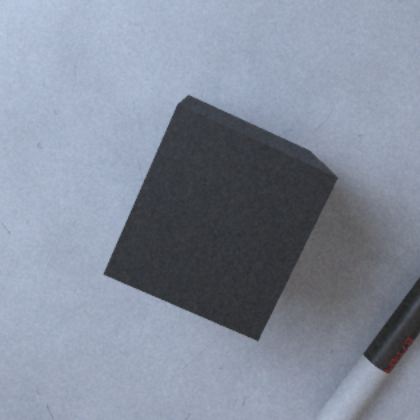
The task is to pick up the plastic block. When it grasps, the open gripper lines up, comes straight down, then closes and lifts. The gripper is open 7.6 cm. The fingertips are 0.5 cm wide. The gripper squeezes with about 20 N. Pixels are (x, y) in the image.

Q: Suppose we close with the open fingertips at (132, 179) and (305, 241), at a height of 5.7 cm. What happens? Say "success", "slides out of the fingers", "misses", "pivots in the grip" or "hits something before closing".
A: success
